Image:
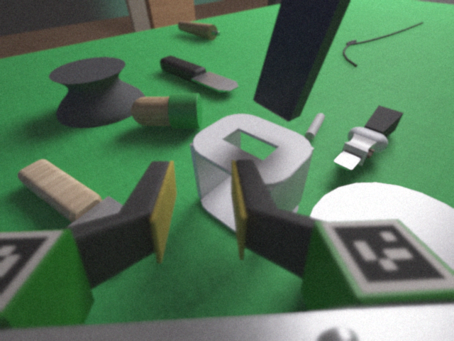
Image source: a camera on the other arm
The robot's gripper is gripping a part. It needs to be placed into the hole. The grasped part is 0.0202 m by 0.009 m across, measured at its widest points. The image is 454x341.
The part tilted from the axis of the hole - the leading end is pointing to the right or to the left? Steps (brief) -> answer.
Leading end at (275, 110)
30 mm back along its center line: (301, 38)
If it were straight, that would be at (283, 36)
The difference has a component of 18.7 px to the right
At about 2.78 px/mm, that's 18.7 / 2.78 = 6.7 mm
Its back end leans asin(6.7 / 30) = 13° that way, so its leading end points to the left
Answer: left
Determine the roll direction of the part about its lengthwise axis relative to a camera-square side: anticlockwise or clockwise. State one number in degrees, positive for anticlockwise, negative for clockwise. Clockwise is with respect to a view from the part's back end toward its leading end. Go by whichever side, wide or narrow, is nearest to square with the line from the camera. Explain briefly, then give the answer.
Across its leading end, its midline runs from (260, 101) to (291, 119)
Square to the camera, that would run from (256, 103) to (294, 116)
So it's rolled about 26° clockwise
Answer: -26
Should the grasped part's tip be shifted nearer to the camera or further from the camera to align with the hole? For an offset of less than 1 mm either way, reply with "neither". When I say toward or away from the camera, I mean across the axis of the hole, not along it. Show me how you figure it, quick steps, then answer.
Leading end at (275, 110), hole at (249, 142)
Gap along the axis ≈ 10.3 mm
Pushed straight in, it lands at (273, 129)
Its miss has a component of 14.2 px further from the camera
Scale that way ≈ 1.26 px/mm
Offset = 14.2 / 1.26 = 11.3 mm
Answer: nearer
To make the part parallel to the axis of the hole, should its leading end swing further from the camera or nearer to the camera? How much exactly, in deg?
further, 3 degrees
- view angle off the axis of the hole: 54 degrees
